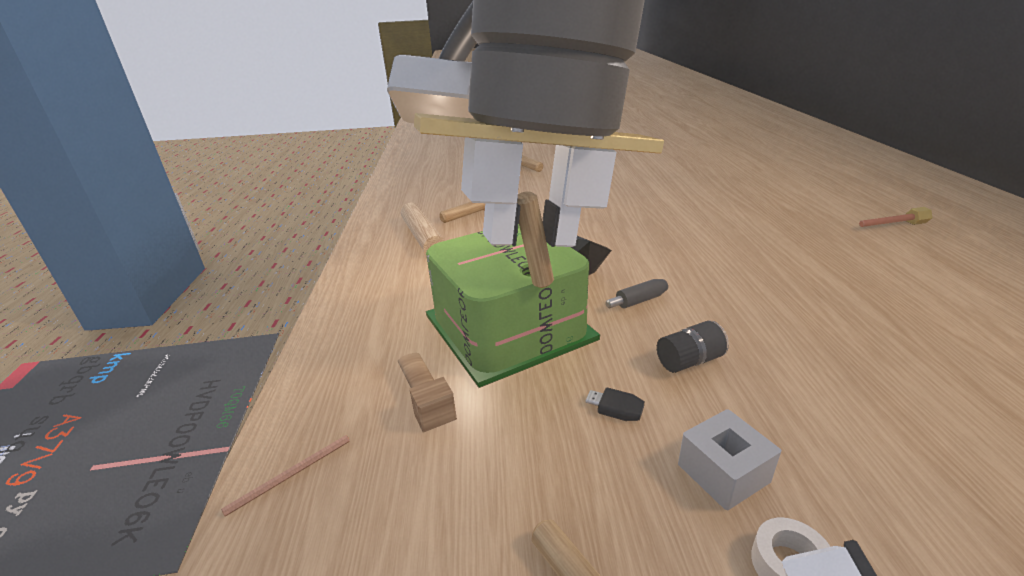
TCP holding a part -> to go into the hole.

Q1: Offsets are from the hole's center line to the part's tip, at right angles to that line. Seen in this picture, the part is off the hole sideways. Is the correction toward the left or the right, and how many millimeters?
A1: Toward the left, 5.0 mm
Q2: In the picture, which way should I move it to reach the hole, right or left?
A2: left
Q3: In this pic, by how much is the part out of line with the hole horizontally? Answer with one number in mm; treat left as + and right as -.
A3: -5.0 mm
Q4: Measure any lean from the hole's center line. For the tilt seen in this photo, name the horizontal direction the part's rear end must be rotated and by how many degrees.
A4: Right, 9°
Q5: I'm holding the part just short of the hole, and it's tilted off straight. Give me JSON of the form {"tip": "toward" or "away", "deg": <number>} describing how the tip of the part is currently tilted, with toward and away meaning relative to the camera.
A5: {"tip": "away", "deg": 3}
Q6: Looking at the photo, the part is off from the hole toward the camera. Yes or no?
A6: Yes
